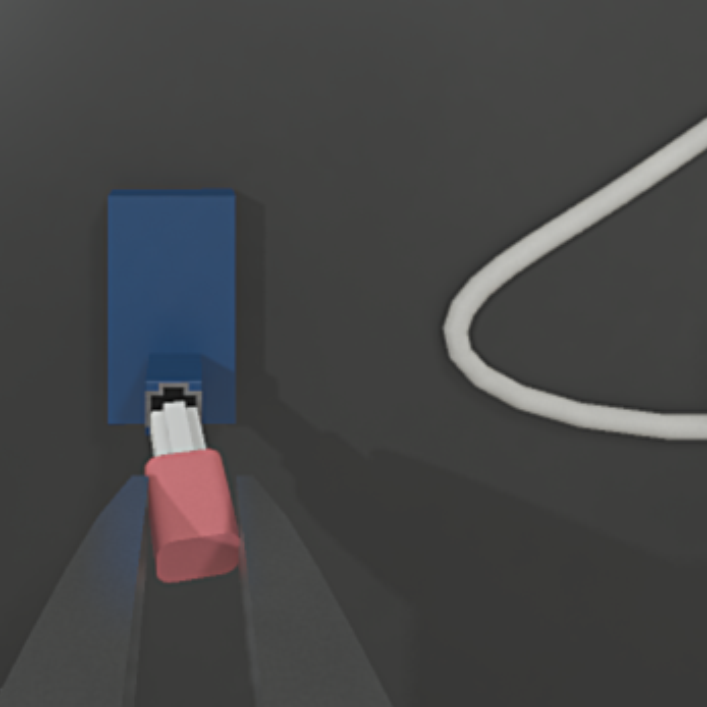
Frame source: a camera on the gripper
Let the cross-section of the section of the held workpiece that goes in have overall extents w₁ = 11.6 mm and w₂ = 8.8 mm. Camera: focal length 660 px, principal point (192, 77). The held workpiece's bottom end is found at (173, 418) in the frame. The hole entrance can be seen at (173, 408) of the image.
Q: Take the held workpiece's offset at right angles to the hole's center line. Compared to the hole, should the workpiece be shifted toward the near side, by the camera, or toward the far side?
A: Toward the near side, 1 mm.
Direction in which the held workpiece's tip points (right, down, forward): [-0.17, -0.33, 0.93]
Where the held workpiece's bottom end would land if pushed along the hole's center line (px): (173, 412)
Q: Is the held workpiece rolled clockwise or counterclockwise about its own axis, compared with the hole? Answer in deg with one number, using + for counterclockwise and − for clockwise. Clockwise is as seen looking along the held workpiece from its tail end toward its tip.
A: 0.0
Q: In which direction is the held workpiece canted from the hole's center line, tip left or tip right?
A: Left
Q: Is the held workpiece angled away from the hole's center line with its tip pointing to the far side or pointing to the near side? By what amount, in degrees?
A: 19.1 degrees to the near side
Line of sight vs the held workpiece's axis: 47.3 degrees
